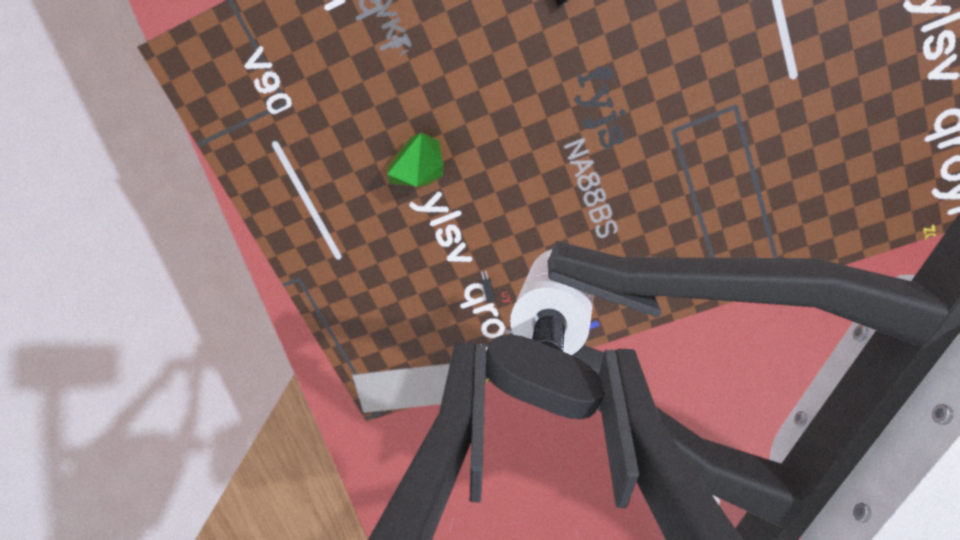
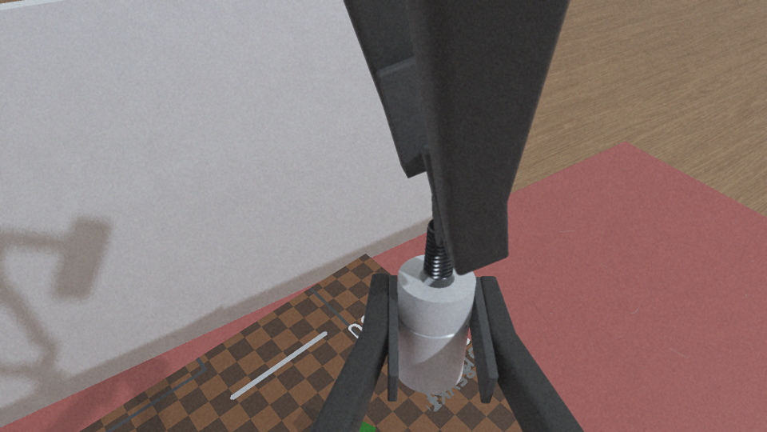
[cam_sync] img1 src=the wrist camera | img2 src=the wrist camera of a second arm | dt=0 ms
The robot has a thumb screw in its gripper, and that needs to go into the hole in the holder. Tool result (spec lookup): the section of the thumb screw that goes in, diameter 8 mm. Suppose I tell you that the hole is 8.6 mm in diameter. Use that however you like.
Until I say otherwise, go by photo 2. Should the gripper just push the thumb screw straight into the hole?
Not yet. Swing the thumb screw's back end 3.4° away from the camera, pivoting on its leading end. Then guide it straight in.
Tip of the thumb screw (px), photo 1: (549, 328)
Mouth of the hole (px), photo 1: (549, 324)
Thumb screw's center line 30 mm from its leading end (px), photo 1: (541, 389)
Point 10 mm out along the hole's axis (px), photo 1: (544, 341)
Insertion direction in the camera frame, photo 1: [0.22, -0.34, 0.92]
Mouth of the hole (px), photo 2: (436, 276)
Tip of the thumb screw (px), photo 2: (437, 270)
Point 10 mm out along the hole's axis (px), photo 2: (439, 245)
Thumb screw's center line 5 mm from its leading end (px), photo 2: (439, 255)
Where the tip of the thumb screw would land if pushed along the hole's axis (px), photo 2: (437, 277)
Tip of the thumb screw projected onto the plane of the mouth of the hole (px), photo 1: (550, 324)
